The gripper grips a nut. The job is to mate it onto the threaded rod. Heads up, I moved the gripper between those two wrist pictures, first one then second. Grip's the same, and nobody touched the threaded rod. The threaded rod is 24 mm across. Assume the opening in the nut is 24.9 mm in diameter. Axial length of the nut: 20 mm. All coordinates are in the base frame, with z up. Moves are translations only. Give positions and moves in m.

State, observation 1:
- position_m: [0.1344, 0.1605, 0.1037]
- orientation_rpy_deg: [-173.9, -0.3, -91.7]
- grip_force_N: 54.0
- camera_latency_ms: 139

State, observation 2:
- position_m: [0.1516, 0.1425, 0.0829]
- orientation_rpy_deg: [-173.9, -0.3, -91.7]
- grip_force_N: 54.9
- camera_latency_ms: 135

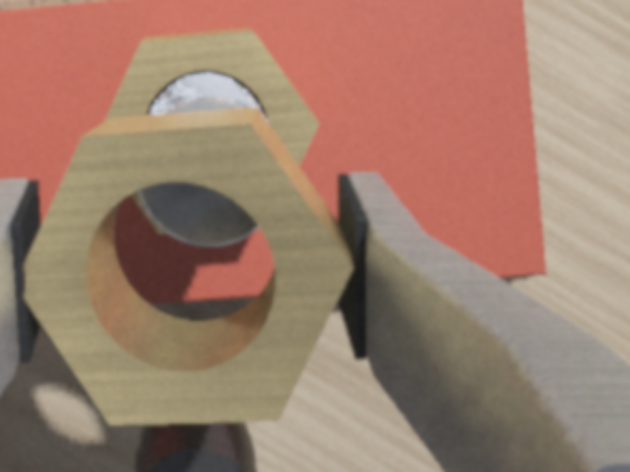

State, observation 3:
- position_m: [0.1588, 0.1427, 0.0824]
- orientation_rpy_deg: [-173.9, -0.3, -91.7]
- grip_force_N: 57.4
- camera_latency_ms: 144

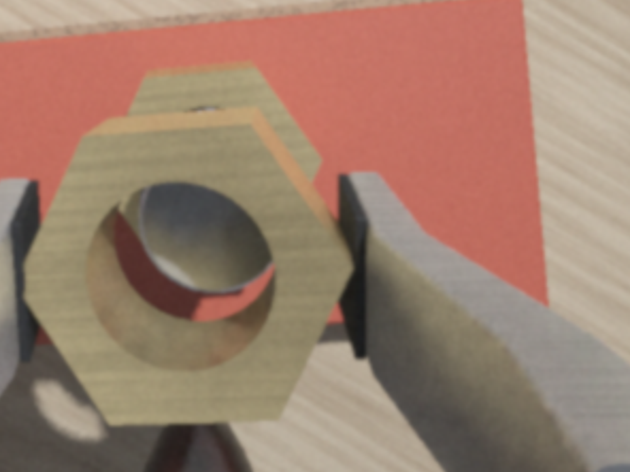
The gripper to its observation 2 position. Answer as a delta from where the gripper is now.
[-0.0072, -0.0002, 0.0005]
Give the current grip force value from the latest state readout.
57.4 N
